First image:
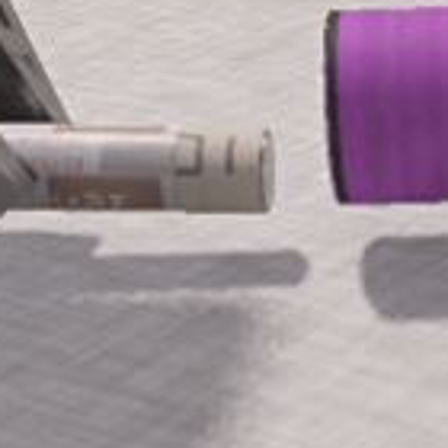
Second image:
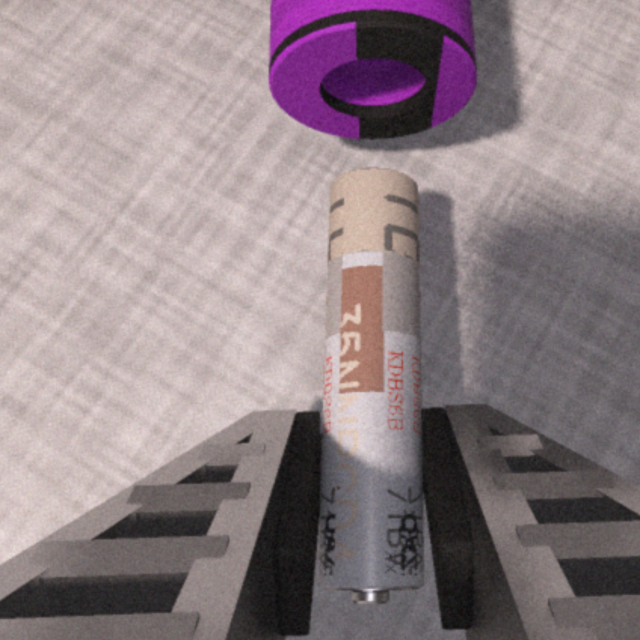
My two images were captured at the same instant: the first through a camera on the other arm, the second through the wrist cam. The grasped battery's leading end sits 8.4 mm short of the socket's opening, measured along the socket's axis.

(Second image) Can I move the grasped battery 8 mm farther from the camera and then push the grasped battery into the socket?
No. That move goes the wrong way. Swing the grasped battery's rear end 2 deg farther from the camera, pivoting on its tip. Shift the grasped battery 8 mm closer to the camera. Then push it straight in.
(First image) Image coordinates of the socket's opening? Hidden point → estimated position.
(333, 109)
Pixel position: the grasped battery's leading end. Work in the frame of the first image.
(269, 171)
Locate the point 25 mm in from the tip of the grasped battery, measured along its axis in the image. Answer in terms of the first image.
(64, 168)
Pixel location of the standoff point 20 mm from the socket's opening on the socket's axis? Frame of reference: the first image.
(166, 114)
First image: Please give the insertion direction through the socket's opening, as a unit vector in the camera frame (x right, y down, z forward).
[1.00, -0.03, 0.02]
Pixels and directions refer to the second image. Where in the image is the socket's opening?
(373, 90)
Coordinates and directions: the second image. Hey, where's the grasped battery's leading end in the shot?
(374, 186)
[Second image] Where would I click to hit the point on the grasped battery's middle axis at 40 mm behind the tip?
(371, 544)
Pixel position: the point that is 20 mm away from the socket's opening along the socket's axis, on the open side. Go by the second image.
(378, 255)
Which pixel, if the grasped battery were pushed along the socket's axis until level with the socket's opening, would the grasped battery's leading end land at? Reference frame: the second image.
(372, 125)
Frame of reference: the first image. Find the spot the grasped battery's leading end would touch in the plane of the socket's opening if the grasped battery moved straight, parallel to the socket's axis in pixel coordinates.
(338, 169)
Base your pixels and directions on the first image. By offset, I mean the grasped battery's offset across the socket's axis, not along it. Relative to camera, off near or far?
Far
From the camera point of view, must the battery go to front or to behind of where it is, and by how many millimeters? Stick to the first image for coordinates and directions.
To front, 3 mm
